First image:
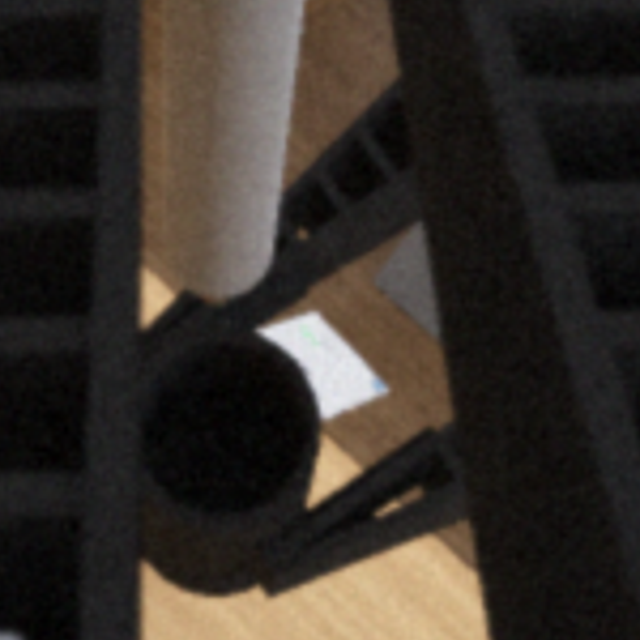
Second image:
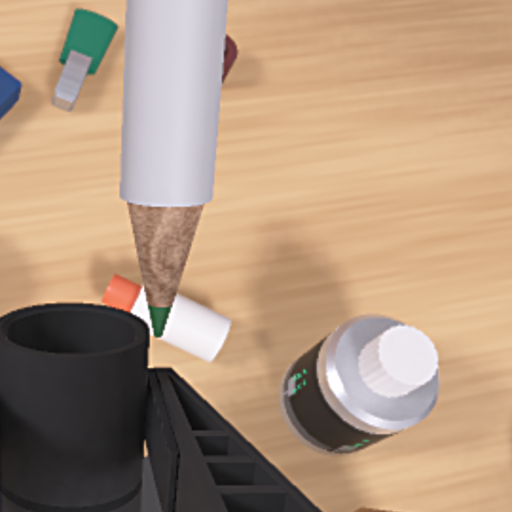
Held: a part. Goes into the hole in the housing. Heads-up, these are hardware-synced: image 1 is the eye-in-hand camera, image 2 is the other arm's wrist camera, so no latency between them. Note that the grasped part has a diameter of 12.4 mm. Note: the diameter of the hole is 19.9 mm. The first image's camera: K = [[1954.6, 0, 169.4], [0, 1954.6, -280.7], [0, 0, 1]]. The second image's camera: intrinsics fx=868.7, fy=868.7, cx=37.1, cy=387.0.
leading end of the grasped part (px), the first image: (214, 303)
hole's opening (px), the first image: (221, 425)
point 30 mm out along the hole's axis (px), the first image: (227, 343)
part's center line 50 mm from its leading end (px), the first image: (224, 135)
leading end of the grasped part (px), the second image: (158, 335)
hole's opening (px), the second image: (70, 327)
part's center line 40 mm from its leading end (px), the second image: (174, 36)
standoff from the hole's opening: 0.13 cm
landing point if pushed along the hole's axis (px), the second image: (157, 344)
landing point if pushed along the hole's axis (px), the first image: (214, 306)

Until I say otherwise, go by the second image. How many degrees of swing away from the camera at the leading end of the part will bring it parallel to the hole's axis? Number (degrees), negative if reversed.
0

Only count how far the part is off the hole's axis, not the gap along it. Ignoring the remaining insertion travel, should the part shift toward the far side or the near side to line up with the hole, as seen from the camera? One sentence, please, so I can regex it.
It should shift toward the far side.

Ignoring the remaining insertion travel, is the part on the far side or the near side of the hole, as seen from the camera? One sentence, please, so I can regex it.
It is on the near side.
